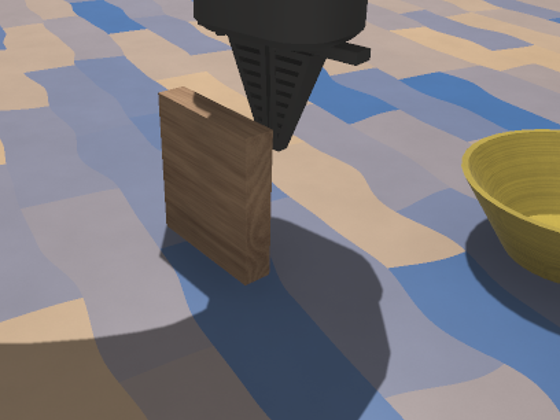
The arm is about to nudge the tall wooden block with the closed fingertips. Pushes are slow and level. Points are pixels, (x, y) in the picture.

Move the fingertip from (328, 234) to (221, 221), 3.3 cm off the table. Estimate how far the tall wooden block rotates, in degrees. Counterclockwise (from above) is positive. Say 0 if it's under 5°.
-32
